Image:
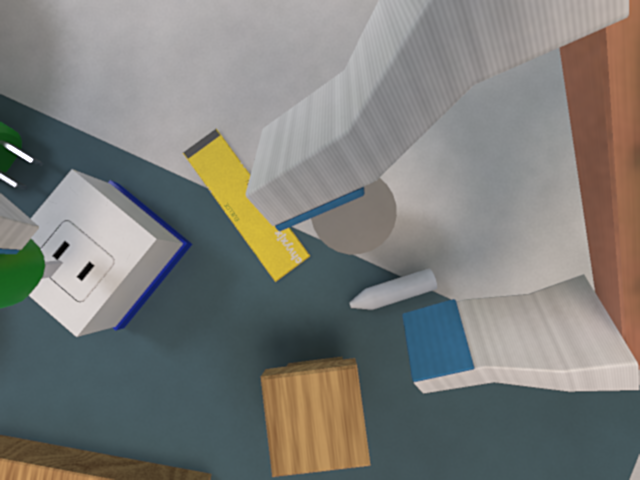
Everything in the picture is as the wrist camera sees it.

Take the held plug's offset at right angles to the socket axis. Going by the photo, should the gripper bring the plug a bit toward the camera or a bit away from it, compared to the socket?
A bit toward the camera, 1.1 mm.
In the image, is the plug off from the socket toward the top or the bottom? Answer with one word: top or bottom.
top
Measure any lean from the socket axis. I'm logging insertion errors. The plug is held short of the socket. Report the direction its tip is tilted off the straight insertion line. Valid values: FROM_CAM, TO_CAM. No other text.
FROM_CAM
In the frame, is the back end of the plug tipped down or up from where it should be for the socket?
down
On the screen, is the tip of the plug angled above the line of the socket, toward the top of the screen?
Yes
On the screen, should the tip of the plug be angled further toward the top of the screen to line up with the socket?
No
